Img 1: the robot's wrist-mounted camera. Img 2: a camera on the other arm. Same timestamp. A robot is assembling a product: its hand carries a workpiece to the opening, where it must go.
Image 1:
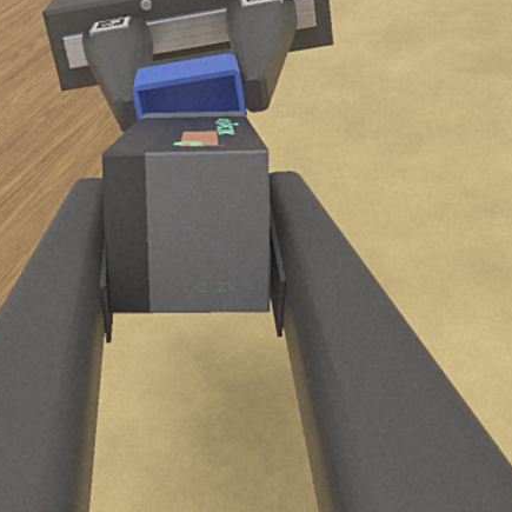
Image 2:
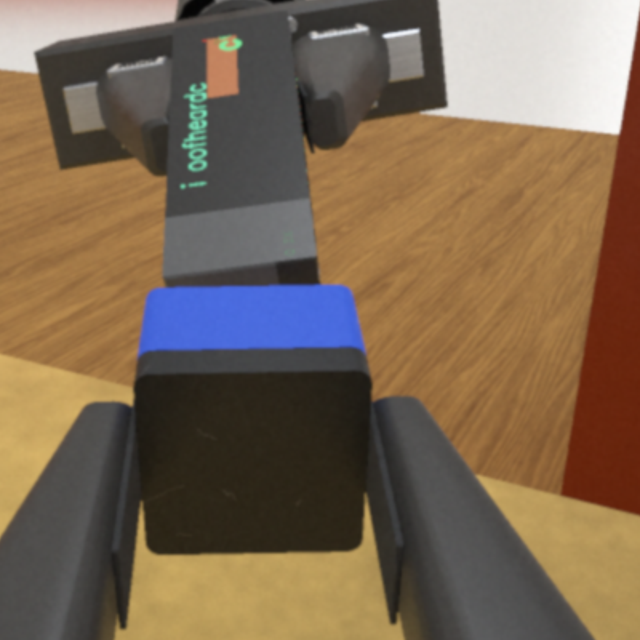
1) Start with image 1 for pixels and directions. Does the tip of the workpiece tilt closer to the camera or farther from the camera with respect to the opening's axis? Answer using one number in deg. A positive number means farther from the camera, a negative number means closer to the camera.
15
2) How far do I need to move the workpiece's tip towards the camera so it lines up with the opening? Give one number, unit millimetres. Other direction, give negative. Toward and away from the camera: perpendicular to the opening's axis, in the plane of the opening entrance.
2
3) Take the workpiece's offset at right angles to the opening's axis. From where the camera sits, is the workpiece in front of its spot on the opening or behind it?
behind
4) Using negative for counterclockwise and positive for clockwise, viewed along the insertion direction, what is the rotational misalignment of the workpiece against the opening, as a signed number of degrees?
+8°
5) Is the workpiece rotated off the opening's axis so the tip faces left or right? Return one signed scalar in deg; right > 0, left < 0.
1
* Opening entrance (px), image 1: (194,128)
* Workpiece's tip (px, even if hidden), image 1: (195,160)
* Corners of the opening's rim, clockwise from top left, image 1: (137,90), (234,74), (248,164), (155,178)
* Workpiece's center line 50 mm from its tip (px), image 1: (191,193)
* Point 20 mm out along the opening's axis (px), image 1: (195,153)
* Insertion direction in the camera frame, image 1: [0.01, -0.38, 0.92]
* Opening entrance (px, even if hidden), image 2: (250,374)
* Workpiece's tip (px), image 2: (250,322)
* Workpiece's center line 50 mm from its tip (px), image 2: (243,157)
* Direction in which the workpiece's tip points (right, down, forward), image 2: [0.03, 0.71, -0.70]
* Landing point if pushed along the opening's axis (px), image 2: (252,384)
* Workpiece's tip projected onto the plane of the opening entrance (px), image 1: (193,134)
